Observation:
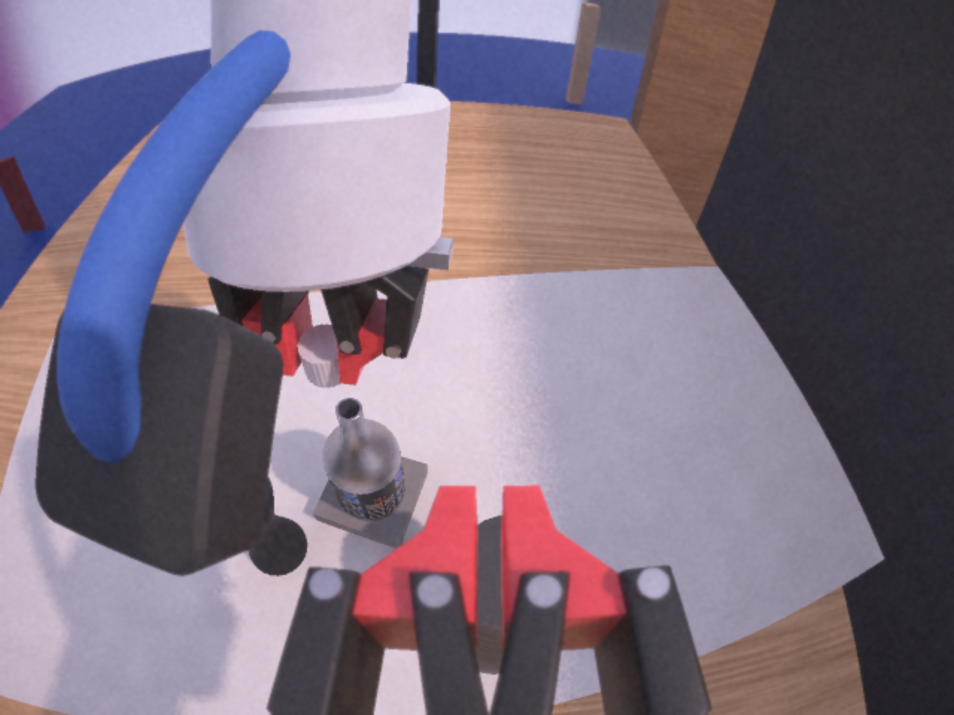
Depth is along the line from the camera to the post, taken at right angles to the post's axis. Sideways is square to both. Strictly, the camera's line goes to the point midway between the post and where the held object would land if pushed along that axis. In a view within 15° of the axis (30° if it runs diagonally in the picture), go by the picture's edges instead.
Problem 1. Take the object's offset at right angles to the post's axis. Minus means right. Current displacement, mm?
3.8 mm
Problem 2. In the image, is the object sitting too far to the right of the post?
No
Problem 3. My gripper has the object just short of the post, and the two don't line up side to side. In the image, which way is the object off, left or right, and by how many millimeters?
Left, 3.8 mm
